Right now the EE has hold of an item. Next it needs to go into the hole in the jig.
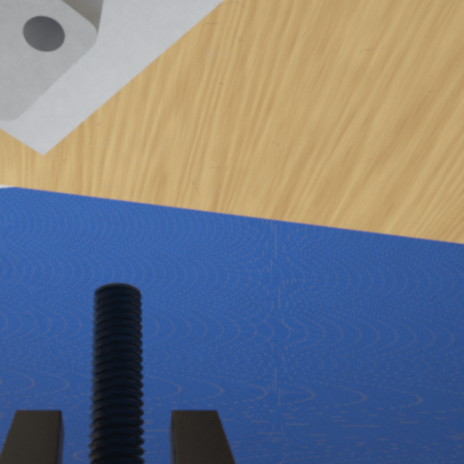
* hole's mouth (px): [43, 34]
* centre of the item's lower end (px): [117, 292]
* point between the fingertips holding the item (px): [116, 422]
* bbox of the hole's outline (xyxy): [22, 15, 65, 51]
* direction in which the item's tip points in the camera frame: [0.00, -0.78, 0.63]
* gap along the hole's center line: 61.9 mm
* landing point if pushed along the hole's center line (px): [134, 98]
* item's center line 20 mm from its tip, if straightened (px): [109, 388]

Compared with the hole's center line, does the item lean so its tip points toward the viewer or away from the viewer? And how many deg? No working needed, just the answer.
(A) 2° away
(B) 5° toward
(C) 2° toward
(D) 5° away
B

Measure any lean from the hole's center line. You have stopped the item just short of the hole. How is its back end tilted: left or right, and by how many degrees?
Right, 5°

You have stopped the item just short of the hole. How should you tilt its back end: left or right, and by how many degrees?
Left, 5°

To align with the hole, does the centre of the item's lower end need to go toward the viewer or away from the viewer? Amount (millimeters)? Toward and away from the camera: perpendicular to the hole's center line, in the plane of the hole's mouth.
15.4 mm toward
